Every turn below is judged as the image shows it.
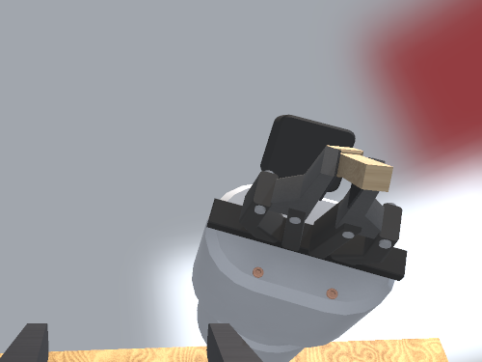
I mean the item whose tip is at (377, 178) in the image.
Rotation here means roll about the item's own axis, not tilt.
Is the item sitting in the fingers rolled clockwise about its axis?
no
